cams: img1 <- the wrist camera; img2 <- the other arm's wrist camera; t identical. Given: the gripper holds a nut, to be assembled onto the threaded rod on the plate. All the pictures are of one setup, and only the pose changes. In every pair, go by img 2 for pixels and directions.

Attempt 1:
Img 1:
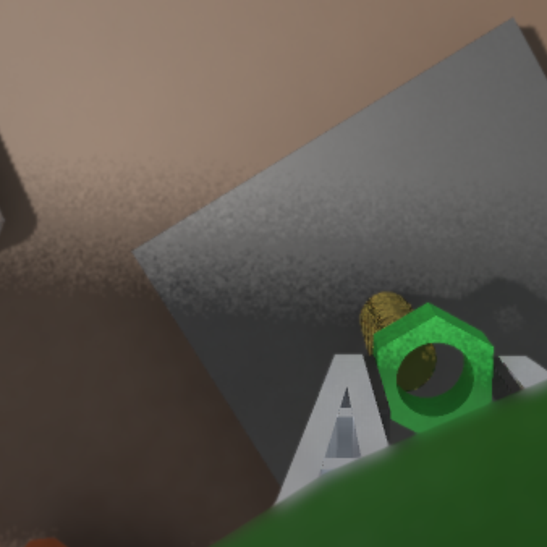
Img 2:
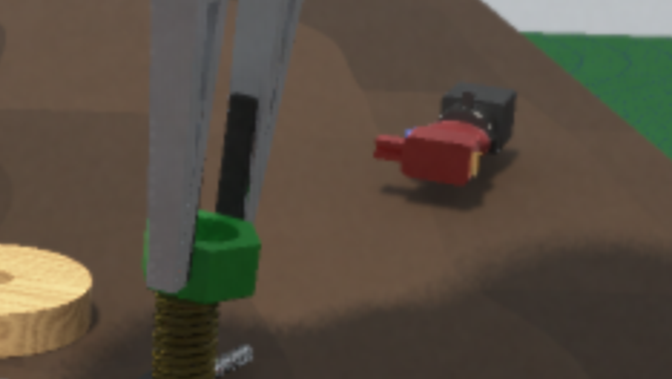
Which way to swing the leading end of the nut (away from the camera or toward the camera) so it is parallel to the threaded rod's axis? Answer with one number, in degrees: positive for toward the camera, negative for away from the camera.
0
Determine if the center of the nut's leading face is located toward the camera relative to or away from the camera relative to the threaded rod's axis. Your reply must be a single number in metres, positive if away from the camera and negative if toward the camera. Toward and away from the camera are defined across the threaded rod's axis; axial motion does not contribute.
0.0030
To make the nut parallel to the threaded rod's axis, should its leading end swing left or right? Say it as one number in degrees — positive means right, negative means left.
4
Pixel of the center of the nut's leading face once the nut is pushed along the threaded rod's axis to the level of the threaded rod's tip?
[197, 286]
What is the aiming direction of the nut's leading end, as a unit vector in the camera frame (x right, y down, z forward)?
[-0.14, 0.91, 0.38]

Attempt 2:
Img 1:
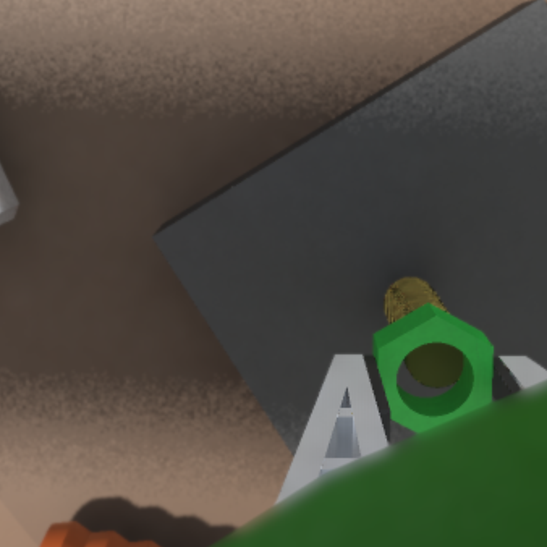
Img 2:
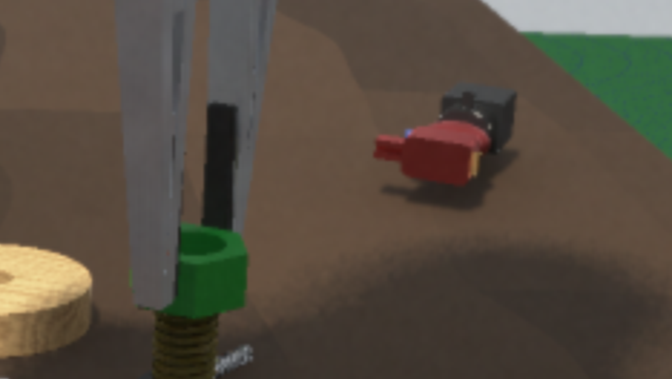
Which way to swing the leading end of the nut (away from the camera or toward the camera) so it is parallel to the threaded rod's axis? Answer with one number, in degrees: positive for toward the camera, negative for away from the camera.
0
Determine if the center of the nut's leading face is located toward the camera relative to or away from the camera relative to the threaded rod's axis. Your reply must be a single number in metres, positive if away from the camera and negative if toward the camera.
-0.0018
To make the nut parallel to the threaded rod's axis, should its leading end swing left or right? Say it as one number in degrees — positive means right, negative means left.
0
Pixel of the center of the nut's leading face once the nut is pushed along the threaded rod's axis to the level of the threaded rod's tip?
[187, 297]
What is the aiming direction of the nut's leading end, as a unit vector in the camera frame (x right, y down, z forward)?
[-0.07, 0.92, 0.38]
